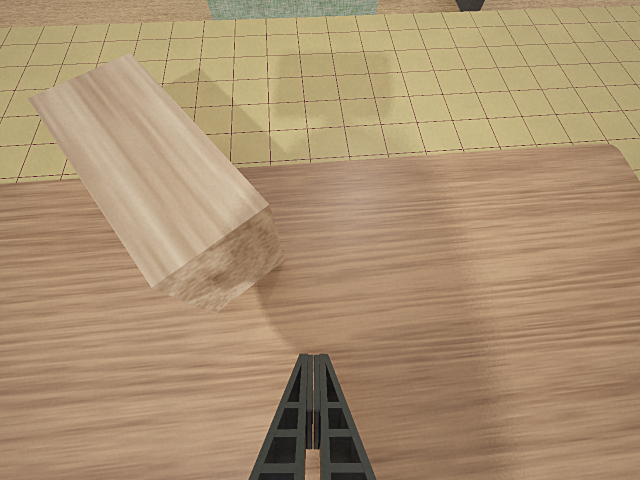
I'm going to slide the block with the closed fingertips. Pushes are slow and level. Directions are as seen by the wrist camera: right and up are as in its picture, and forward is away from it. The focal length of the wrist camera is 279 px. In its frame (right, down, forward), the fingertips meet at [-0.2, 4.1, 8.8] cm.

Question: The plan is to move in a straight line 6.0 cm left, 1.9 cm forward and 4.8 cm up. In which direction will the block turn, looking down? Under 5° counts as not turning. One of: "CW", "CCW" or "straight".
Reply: CW

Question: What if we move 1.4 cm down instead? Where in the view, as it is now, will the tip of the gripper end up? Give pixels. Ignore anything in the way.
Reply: [313, 415]

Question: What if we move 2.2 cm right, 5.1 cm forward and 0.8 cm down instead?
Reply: [359, 339]

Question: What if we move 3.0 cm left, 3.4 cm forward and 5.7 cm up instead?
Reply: [246, 204]
